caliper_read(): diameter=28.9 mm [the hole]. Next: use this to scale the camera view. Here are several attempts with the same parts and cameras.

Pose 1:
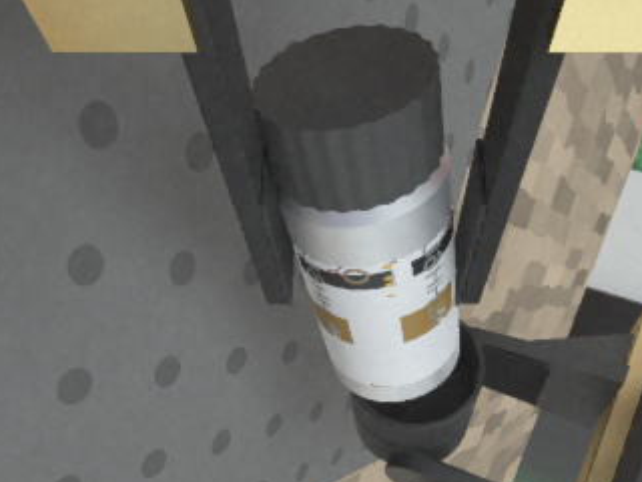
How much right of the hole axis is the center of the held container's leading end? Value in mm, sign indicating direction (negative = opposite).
-4.3
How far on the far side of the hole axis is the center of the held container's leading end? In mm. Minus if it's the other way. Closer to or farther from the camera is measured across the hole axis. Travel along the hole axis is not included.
-2.0
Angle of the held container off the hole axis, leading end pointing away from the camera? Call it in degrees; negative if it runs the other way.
-12

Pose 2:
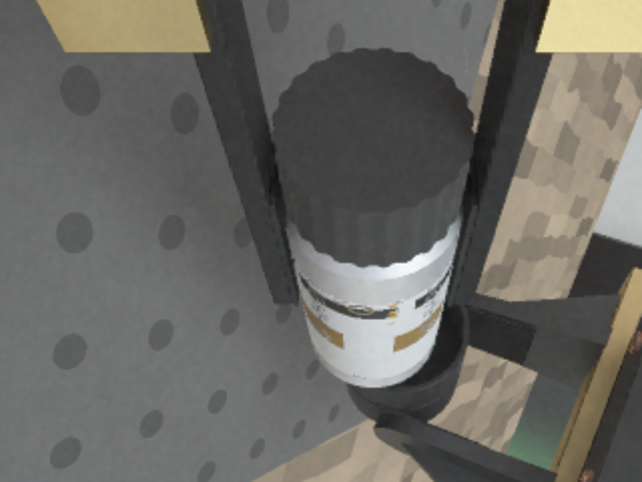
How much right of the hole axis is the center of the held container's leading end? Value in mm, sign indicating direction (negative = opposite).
-6.4
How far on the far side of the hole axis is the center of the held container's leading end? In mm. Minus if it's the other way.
-4.2
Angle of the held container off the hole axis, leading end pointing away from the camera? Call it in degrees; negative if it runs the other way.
-2

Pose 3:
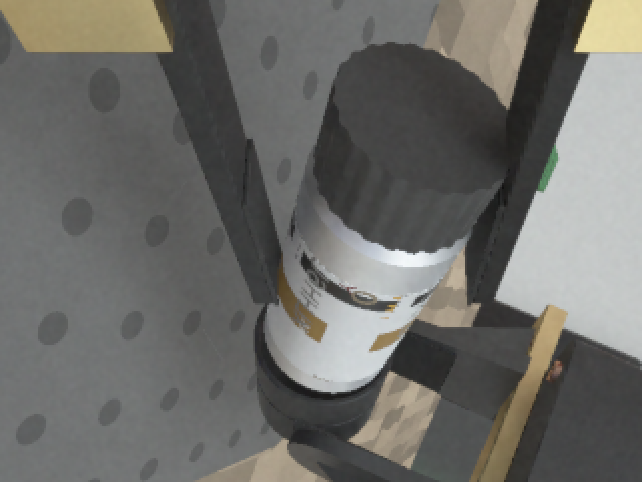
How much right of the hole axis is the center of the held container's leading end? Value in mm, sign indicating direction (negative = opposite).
0.0
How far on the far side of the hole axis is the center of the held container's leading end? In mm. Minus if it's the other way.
-1.9
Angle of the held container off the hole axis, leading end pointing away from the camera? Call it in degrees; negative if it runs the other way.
-4
